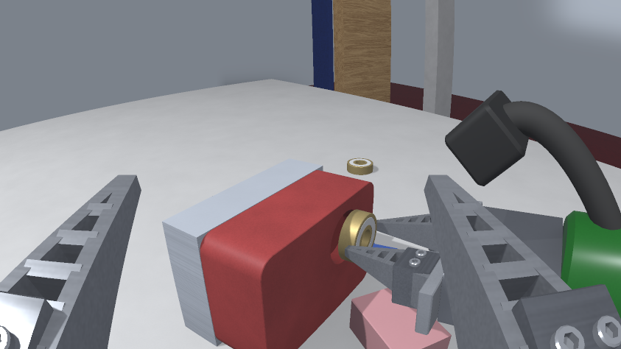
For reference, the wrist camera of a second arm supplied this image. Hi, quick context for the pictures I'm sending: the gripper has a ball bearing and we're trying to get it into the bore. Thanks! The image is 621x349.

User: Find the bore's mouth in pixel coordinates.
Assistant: (345, 237)
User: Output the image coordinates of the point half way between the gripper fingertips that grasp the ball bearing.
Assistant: (361, 236)
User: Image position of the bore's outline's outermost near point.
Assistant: (334, 233)
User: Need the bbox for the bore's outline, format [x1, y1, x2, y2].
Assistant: [331, 211, 357, 262]
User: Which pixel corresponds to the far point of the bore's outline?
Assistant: (354, 239)
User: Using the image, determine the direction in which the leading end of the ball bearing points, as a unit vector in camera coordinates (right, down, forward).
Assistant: [-0.80, -0.19, 0.57]
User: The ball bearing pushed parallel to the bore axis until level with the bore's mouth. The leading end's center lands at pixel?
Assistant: (348, 233)
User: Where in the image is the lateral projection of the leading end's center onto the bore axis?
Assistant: (347, 237)
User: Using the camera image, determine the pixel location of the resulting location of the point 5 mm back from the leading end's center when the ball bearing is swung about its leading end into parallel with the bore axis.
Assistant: (359, 237)
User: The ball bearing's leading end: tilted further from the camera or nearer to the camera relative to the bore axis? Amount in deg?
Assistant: 0°
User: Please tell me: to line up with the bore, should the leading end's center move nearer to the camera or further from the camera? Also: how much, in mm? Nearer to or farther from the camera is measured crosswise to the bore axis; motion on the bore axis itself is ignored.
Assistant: 3.3 mm nearer
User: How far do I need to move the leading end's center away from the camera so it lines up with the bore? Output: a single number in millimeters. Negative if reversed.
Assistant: -3.3
